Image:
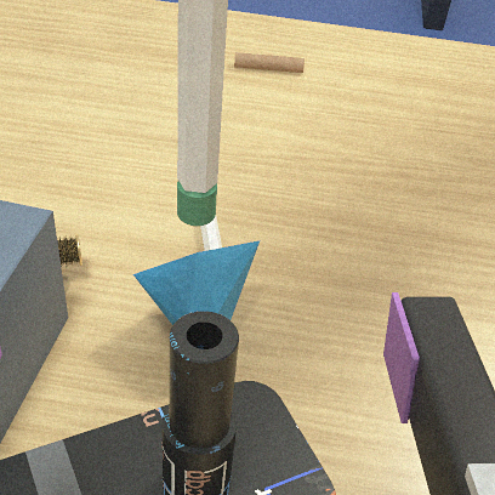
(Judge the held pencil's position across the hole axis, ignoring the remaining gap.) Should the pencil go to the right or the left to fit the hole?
It should go to the right.
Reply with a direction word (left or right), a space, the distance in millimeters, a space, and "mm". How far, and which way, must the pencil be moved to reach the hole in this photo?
right 3 mm
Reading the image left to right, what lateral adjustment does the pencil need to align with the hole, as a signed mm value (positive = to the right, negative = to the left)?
+3 mm
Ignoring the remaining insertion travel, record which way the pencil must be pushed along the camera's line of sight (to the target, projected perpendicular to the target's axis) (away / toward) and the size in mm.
Away, 1 mm
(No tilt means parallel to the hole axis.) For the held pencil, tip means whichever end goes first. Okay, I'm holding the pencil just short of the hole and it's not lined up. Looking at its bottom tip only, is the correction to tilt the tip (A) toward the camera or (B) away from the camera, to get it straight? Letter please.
A
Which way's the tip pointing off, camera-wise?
Away from the camera.
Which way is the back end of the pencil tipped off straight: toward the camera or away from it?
The back end is tipped toward the camera.
